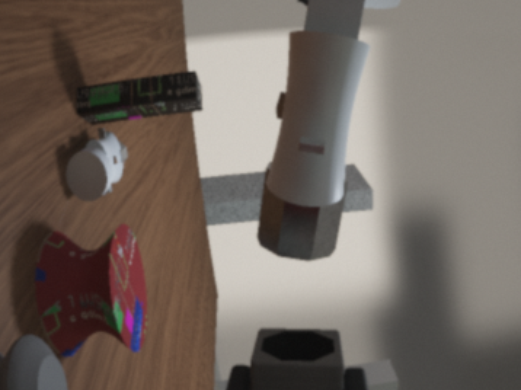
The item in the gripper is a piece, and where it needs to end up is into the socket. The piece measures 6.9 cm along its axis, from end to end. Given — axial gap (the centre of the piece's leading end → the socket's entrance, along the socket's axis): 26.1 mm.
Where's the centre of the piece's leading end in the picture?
(295, 246)
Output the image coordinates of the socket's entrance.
(298, 345)
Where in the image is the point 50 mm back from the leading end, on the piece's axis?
(331, 28)
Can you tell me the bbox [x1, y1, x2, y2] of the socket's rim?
[261, 330, 334, 361]
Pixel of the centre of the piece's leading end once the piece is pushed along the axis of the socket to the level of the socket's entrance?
(294, 348)
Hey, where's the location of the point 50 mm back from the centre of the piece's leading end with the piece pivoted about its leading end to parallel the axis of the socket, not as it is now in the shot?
(301, 30)
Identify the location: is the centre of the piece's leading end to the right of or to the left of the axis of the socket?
left
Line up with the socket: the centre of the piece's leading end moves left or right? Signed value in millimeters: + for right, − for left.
0.9
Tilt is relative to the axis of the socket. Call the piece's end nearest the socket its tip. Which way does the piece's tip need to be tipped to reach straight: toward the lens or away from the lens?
Toward the lens, by 8°.
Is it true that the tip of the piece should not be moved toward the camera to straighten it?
No
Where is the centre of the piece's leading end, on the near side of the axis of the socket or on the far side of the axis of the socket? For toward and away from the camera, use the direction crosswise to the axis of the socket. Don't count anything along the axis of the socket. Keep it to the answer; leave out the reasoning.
near side
